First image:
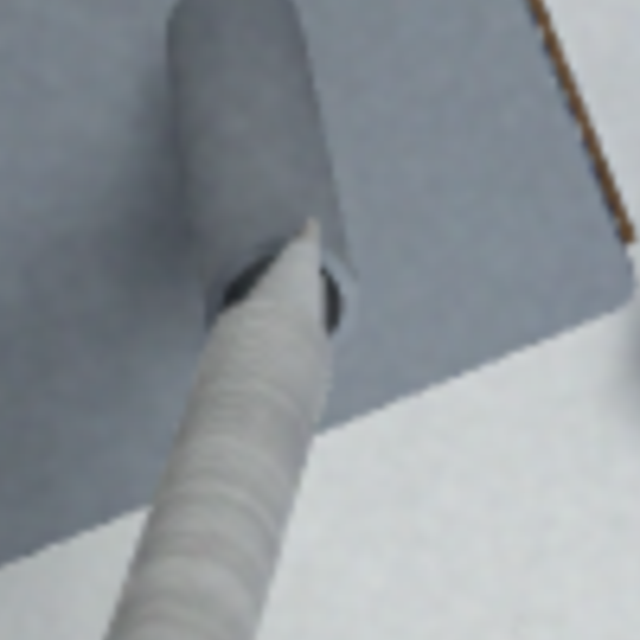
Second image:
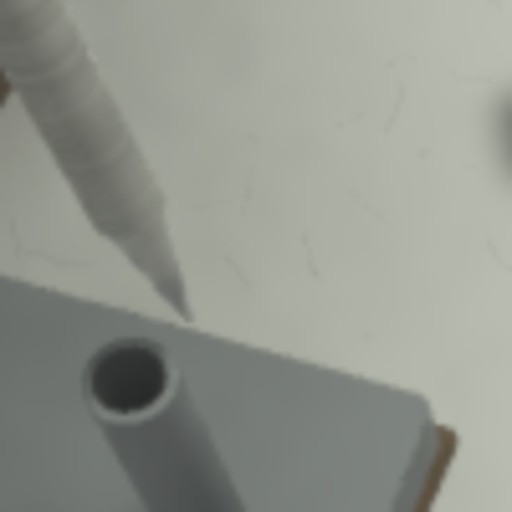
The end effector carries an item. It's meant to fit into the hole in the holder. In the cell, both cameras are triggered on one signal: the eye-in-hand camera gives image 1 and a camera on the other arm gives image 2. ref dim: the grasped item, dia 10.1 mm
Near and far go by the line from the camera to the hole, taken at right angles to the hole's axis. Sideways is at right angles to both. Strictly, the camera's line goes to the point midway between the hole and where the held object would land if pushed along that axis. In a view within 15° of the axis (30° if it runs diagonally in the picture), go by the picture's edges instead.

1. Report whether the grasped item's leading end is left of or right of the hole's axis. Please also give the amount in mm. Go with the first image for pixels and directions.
Right, 3.9 mm

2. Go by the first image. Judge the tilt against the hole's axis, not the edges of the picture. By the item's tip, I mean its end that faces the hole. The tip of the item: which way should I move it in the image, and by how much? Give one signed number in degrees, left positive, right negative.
14°

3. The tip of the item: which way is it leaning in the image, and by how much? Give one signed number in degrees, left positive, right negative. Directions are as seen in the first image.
-14°

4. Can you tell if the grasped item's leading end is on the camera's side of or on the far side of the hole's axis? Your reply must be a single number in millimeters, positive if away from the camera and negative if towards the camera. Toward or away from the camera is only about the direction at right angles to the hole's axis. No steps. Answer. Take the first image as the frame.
-10.3

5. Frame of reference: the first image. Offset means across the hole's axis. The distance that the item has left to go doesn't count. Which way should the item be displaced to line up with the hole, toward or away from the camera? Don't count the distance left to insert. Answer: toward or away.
away

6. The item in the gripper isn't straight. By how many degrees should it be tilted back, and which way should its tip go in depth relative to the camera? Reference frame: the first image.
5°, tip toward the camera

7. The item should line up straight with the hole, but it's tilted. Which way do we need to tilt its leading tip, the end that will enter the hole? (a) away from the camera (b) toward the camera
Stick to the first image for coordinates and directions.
b
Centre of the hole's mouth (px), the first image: (282, 308)
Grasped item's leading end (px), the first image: (312, 223)
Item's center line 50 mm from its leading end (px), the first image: (210, 547)
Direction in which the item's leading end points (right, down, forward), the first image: [0.13, -0.67, 0.73]
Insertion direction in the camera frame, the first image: [-0.12, -0.70, 0.70]
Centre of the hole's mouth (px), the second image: (129, 379)
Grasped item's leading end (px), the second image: (189, 320)
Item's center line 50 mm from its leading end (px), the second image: (40, 49)
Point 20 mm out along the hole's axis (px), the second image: (91, 308)
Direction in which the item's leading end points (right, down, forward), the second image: [0.15, 0.57, 0.81]
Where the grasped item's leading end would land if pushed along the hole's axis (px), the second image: (197, 337)
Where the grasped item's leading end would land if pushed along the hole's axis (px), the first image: (307, 195)

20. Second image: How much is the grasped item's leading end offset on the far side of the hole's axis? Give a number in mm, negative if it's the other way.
2.0

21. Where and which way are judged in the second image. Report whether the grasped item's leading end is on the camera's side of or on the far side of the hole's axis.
Far side

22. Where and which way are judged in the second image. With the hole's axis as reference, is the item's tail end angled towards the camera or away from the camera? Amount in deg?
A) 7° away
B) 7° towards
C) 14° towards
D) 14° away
D

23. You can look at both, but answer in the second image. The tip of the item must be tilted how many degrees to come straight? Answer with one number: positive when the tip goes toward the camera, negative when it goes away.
-14°
